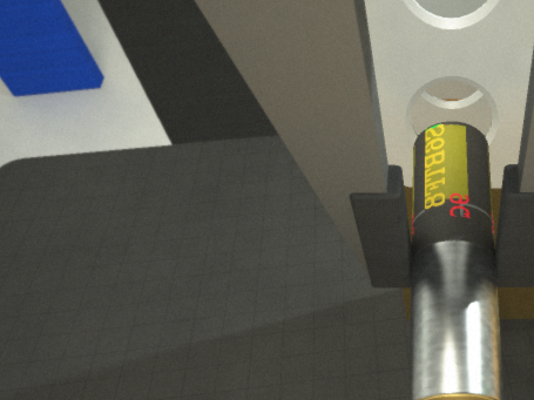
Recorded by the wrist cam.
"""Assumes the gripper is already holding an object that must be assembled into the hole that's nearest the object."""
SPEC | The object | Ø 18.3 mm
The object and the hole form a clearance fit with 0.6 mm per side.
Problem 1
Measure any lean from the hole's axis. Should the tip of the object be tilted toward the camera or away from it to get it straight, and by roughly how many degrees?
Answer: Away from the camera, 10°

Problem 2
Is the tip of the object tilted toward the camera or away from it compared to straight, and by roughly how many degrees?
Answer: Toward the camera, 10°

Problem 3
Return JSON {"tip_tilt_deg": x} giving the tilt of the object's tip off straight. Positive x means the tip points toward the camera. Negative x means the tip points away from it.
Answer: {"tip_tilt_deg": 10}

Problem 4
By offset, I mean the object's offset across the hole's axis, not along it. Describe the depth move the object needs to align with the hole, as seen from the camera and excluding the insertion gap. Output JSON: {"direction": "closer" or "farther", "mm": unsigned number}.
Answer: {"direction": "closer", "mm": 4.3}

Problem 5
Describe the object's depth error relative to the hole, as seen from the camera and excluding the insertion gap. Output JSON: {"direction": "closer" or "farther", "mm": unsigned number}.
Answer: {"direction": "farther", "mm": 4.3}

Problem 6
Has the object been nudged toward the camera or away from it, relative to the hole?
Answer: Away from it
